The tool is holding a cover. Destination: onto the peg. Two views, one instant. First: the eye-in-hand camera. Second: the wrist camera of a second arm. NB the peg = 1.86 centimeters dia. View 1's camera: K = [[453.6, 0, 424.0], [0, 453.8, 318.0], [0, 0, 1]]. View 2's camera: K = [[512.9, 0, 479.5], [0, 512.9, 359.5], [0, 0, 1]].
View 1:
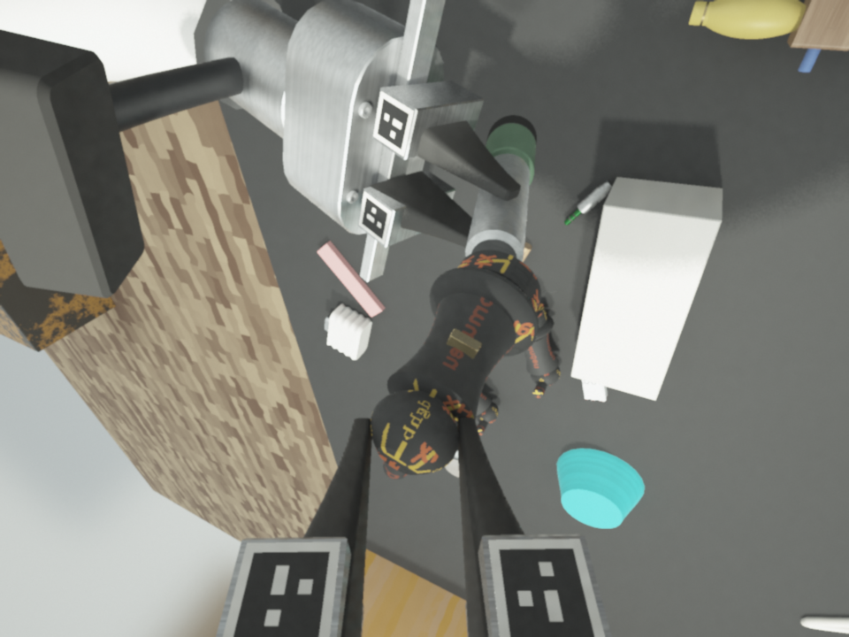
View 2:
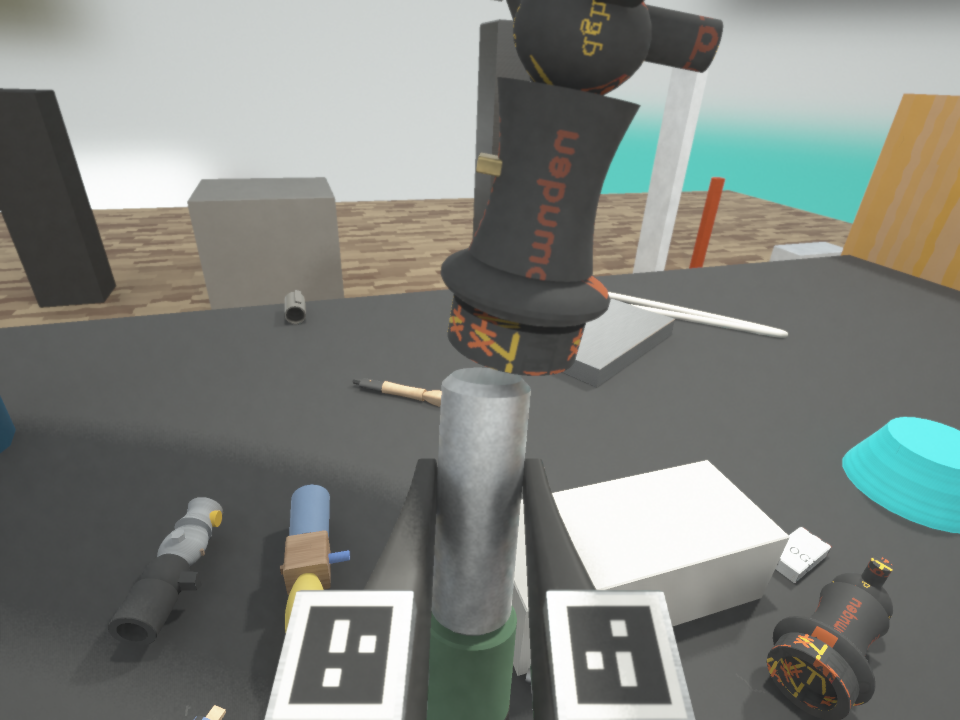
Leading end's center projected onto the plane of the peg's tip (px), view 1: [500, 273]
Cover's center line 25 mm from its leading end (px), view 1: [466, 340]
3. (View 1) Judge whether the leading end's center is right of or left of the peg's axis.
Right
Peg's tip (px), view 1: [493, 258]
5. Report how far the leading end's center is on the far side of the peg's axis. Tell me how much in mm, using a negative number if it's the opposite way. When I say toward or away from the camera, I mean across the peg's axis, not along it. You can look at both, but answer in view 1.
5.6
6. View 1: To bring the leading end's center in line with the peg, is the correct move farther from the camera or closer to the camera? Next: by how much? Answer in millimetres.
5.6 mm closer
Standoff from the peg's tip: 6.3 mm
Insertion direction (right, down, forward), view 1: [0.20, -0.69, 0.69]
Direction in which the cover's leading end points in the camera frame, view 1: [0.46, -0.67, 0.59]
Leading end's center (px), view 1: [498, 285]
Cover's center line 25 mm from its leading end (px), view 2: [537, 227]
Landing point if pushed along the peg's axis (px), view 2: [509, 372]
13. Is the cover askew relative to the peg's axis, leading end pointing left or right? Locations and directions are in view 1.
Right
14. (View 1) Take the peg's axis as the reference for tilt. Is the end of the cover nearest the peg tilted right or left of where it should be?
right
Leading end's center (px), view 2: [511, 344]
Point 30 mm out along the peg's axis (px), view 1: [483, 325]
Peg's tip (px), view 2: [487, 375]
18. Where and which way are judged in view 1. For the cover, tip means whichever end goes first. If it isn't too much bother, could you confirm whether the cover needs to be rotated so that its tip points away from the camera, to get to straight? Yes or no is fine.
Yes
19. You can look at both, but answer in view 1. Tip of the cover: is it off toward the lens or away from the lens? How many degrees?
Toward the lens, 3.1°
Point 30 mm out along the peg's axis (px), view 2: [497, 227]
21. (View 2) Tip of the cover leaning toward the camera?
No
